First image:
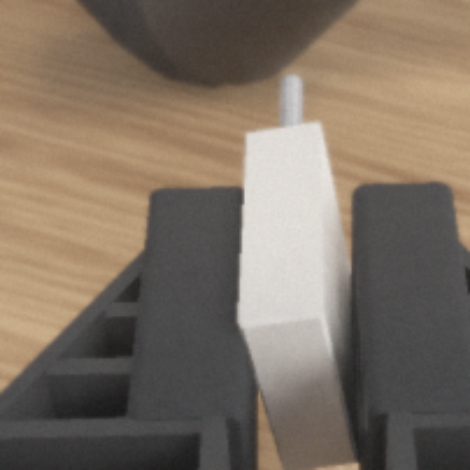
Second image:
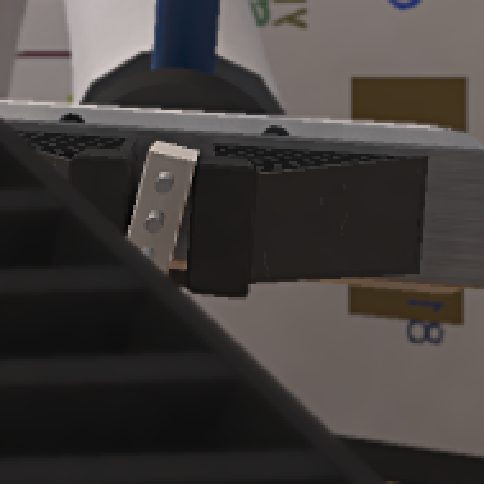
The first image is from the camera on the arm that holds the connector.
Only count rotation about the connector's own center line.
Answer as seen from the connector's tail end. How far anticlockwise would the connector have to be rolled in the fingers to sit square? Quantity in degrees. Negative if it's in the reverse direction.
-9.6
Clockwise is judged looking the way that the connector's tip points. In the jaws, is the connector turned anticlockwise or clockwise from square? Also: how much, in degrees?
anticlockwise, 9.6°
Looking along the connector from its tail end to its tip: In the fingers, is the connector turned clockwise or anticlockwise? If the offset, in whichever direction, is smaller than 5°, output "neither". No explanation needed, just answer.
anticlockwise
